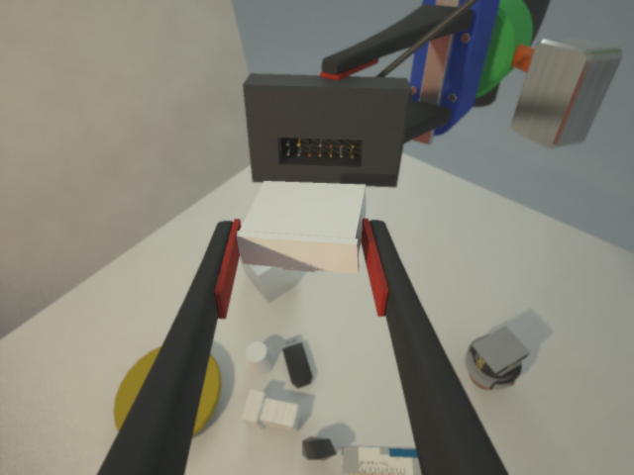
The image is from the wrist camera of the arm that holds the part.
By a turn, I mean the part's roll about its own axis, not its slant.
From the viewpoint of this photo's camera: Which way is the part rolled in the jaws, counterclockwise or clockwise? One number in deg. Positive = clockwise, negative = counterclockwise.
-7
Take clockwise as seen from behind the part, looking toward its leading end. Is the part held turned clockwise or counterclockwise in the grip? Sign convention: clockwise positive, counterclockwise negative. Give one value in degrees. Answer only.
-7
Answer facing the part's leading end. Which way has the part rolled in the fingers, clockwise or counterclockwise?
Clockwise
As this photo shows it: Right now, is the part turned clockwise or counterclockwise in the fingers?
Counterclockwise
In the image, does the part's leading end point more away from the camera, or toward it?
Away
